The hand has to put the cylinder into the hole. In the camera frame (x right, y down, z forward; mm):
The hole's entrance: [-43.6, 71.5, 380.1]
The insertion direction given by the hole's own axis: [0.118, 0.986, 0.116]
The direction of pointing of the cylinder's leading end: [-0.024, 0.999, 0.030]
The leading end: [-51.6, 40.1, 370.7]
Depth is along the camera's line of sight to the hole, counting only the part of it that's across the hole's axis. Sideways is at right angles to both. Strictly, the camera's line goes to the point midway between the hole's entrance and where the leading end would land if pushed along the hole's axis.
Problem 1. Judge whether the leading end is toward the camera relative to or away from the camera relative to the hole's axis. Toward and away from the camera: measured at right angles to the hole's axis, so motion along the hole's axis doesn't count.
Toward
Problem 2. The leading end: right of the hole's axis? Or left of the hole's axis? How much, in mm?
Left, 5.0 mm
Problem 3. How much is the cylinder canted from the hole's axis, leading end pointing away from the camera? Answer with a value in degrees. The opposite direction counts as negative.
-4
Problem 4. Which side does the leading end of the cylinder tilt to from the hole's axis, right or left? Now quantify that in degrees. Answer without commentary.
Left, 9°
